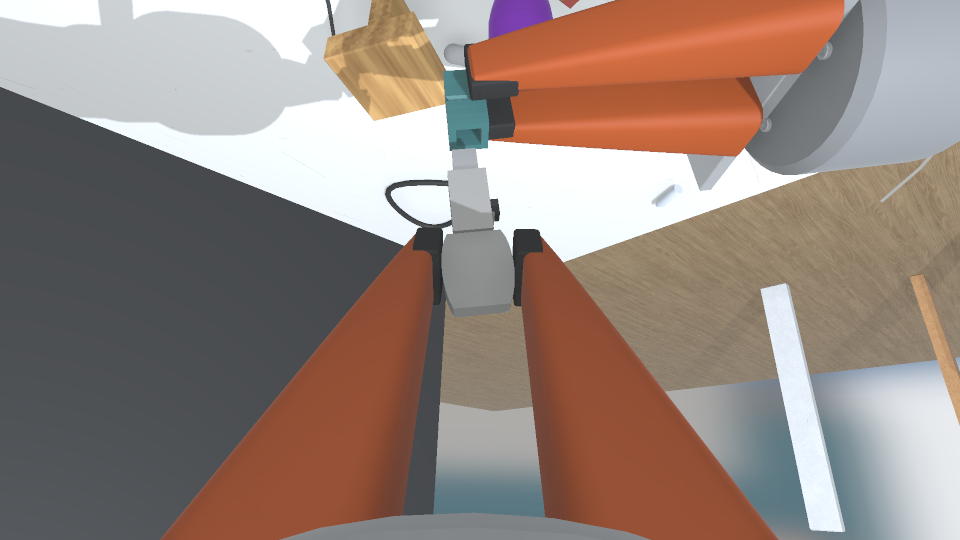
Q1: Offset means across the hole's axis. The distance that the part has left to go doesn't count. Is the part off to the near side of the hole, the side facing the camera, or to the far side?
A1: far
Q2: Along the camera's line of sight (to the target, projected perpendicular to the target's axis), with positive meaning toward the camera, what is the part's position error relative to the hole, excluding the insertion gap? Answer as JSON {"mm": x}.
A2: {"mm": -1}
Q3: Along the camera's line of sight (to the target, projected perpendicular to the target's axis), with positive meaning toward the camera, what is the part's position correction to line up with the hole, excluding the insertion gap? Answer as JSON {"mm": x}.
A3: {"mm": 1}
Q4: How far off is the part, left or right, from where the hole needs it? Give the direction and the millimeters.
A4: 2 mm left
